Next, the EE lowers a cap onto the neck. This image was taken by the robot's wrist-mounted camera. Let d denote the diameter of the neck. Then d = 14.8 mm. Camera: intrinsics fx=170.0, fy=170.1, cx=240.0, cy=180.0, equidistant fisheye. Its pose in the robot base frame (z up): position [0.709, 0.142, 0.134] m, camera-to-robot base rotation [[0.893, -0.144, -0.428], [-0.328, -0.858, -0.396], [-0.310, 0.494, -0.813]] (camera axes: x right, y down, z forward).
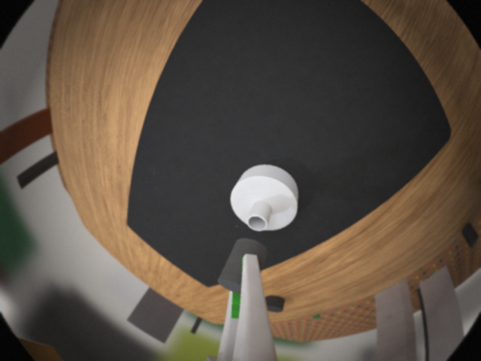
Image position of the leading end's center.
[251, 247]
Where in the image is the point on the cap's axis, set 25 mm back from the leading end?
[236, 285]
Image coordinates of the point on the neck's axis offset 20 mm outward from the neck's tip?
[248, 246]
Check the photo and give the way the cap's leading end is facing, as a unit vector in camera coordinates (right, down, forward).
[0.34, -0.57, 0.75]
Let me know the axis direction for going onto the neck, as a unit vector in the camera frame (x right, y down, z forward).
[0.31, -0.49, 0.81]
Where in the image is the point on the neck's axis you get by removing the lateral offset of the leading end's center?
[249, 244]
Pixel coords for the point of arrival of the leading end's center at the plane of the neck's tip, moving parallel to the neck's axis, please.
[258, 226]
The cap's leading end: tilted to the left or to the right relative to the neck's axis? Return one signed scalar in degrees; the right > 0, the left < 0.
1.1
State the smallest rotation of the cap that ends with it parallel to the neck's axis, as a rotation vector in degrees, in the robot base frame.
[-4, 4, 0]
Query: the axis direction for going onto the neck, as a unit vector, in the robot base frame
[0.00, 0.00, -1.00]
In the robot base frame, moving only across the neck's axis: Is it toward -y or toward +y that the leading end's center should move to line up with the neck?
+y
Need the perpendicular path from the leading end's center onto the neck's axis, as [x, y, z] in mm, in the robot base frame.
[-0.3, 3.1, 0.0]
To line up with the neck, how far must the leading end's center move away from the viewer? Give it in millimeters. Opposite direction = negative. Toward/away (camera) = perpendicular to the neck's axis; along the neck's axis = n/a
-3
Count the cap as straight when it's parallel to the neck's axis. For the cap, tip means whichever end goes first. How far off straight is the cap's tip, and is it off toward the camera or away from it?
5.6°, toward the camera
